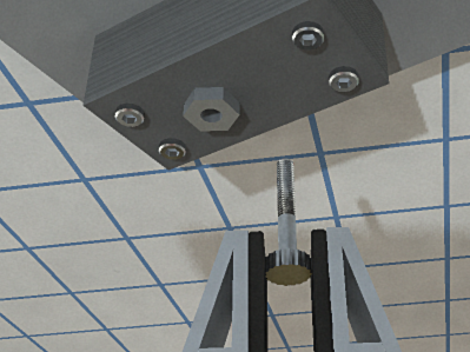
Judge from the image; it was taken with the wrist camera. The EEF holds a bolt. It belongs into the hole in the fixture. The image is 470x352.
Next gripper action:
Shift the bolt 12.6 mm left and 5.5 mm toward the camera. Then push it straight in.

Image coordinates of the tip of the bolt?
(285, 163)

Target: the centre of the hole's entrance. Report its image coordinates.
(211, 115)

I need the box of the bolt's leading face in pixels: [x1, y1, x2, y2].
[276, 157, 293, 168]

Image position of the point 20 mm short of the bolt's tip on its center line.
(288, 267)

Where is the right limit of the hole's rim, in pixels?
(222, 116)

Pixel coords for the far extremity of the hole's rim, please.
(211, 122)

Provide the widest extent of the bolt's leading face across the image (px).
18 px

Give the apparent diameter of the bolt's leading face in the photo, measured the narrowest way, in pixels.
10 px

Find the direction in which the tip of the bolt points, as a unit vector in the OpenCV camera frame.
[-0.04, -0.84, 0.54]

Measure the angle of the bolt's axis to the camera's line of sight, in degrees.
54°

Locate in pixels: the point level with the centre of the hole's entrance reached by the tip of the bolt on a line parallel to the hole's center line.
(285, 138)

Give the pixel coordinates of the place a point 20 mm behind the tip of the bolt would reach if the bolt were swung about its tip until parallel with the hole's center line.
(285, 267)
